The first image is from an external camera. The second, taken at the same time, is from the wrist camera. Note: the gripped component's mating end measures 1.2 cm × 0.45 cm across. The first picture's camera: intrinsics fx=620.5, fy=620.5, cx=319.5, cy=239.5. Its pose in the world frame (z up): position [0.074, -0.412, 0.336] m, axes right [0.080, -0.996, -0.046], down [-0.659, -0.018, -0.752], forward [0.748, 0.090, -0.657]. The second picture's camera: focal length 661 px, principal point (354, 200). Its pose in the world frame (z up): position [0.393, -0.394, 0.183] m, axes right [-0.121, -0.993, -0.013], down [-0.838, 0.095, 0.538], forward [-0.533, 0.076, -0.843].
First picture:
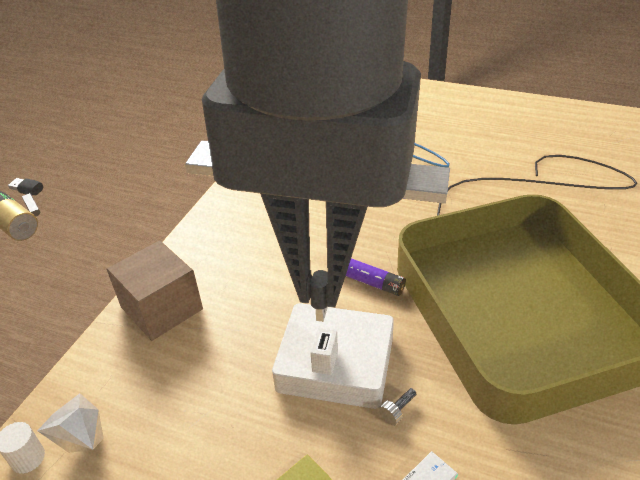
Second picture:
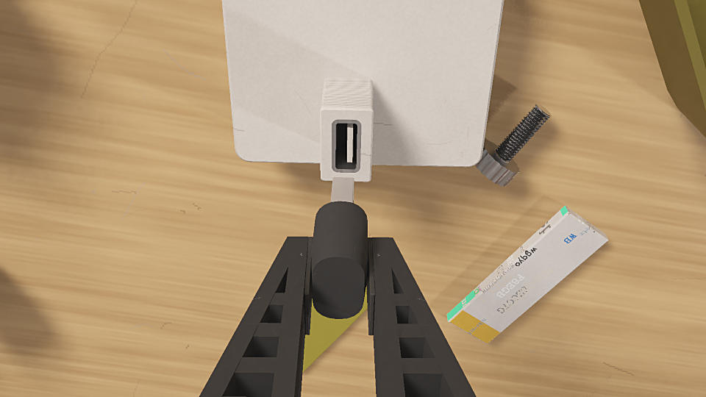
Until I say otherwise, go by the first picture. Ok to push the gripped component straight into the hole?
Yes. It's lined up and straight, so push it straight in.
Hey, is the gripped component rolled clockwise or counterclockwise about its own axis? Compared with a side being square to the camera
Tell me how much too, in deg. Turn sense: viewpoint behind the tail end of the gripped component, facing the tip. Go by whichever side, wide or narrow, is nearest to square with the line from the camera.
15.5 degrees clockwise
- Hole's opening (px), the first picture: (323, 341)
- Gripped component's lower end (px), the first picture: (322, 314)
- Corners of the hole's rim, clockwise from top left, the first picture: (322, 332), (330, 334), (325, 350), (317, 348)
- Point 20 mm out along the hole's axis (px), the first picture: (322, 319)
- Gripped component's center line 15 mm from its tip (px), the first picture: (320, 296)
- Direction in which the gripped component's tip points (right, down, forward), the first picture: [0.05, 0.75, 0.66]
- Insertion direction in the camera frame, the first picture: [0.05, 0.75, 0.66]
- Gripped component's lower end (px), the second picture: (343, 200)
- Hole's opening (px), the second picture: (346, 146)
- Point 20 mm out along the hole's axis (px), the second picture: (344, 189)
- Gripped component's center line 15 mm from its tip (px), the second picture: (340, 242)
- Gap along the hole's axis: 24.8 mm
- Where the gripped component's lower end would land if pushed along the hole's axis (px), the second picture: (345, 146)
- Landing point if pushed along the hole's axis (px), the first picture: (323, 341)
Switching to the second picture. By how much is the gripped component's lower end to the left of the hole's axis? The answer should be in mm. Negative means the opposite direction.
0.1
